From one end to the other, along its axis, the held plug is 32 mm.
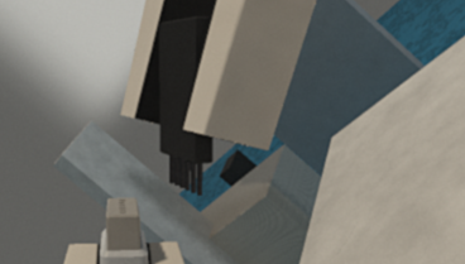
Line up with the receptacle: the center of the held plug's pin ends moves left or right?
Left
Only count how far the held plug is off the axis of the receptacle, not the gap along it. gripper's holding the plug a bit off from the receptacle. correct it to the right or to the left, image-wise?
to the left
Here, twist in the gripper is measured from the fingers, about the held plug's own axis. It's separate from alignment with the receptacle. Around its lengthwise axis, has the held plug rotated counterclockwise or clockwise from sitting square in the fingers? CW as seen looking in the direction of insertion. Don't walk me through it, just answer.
Clockwise
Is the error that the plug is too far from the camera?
No
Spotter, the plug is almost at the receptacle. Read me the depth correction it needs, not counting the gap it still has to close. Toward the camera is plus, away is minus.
-9.3 mm
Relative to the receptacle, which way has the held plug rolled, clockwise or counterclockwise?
Counterclockwise
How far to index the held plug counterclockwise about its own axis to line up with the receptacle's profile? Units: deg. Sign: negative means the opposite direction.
-19
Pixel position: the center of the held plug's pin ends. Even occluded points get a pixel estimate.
[184, 188]
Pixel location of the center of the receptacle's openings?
[122, 205]
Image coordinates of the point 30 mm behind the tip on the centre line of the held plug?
[185, 30]
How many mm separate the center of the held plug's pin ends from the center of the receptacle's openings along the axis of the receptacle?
5.0 mm
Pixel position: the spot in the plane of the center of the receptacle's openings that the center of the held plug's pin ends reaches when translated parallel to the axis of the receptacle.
[185, 214]
